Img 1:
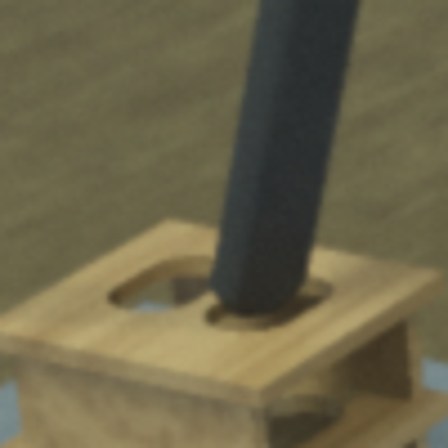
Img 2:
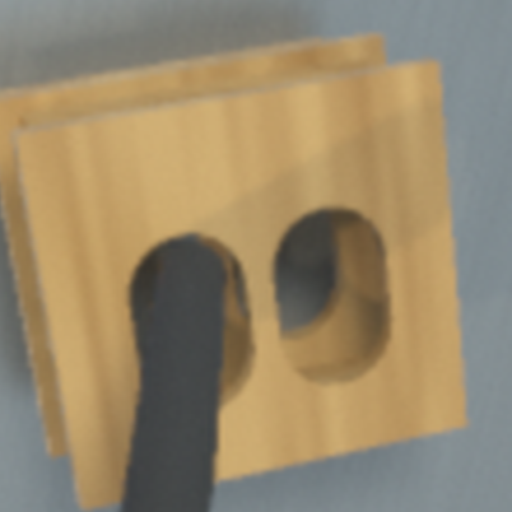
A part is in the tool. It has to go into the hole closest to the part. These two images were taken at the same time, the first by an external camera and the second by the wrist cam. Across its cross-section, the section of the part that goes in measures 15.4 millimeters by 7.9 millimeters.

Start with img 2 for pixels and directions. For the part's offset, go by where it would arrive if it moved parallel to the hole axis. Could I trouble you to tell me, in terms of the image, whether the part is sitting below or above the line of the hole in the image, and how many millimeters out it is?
Above, 3.8 mm

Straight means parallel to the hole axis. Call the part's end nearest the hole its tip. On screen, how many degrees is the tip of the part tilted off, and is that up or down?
2.1°, up

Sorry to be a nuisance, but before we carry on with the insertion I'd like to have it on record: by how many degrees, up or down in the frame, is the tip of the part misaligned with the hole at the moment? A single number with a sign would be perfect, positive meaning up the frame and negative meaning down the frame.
+2.1°

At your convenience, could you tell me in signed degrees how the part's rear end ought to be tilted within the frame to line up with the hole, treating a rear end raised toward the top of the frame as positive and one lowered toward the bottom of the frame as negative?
+2.1°

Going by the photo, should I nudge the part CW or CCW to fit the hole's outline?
Nudge it 17.6° CCW.

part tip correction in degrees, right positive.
-16.6

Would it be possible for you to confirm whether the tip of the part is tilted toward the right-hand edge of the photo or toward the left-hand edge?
It is tilted toward the right-hand edge.

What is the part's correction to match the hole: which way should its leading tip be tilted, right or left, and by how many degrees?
Left, 16.6 degrees
